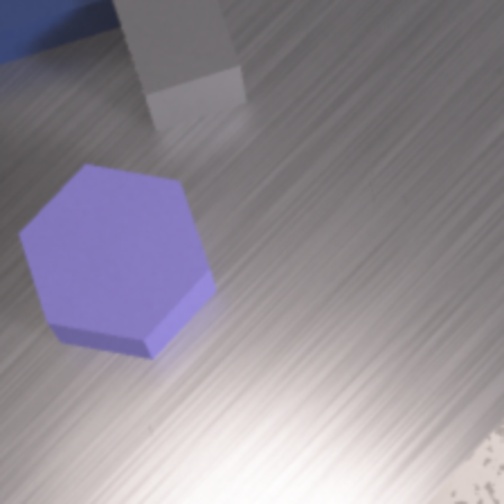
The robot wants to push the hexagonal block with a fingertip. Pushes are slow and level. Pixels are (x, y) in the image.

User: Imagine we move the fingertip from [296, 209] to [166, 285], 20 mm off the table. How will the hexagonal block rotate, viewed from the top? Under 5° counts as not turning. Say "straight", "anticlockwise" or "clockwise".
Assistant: clockwise
